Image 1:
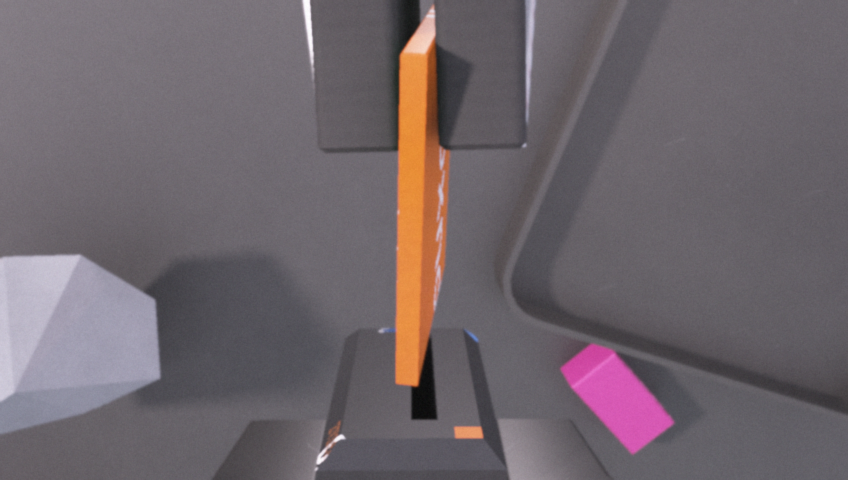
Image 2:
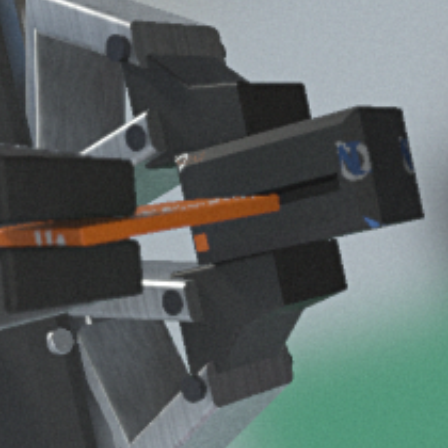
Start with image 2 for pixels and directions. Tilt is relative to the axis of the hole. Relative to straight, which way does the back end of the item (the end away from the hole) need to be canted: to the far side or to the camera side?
Camera side
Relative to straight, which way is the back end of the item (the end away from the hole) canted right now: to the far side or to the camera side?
Far side
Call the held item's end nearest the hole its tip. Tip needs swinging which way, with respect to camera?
Away from the camera.
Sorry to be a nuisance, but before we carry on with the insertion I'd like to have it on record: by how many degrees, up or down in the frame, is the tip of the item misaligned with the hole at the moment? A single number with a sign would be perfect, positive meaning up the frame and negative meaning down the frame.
+2.8°
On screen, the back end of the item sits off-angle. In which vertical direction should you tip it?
Up
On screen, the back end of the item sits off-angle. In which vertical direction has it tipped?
Down
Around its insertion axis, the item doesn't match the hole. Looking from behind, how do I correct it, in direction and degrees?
Counter-clockwise by 8.2°
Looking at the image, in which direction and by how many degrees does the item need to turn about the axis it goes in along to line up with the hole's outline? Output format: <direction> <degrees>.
counterclockwise 8.2
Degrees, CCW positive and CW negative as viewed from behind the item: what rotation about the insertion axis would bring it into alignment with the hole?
8.2°
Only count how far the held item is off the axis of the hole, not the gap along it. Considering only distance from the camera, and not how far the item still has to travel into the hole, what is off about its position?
It is too far from the camera
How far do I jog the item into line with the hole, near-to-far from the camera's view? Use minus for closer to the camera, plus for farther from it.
-3.3 mm
